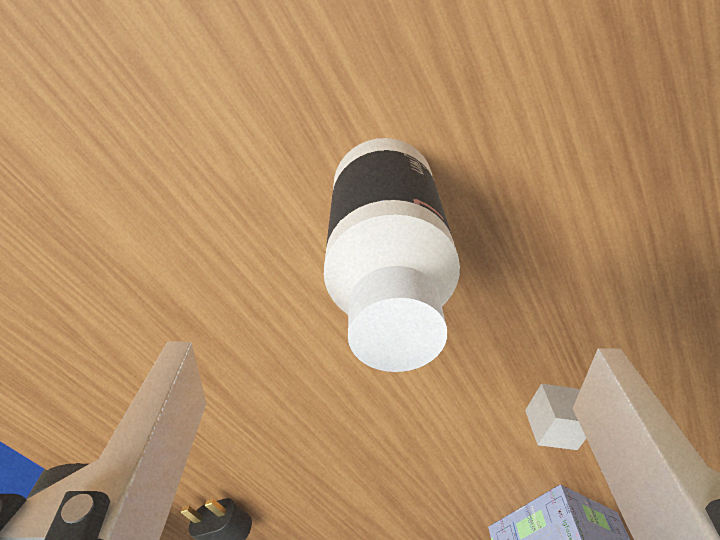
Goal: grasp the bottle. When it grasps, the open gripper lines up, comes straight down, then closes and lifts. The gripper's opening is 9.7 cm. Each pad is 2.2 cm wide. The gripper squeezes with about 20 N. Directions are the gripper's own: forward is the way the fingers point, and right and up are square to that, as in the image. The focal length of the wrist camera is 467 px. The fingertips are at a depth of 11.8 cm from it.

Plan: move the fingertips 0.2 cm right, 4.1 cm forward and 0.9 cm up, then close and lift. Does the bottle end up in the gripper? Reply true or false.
true
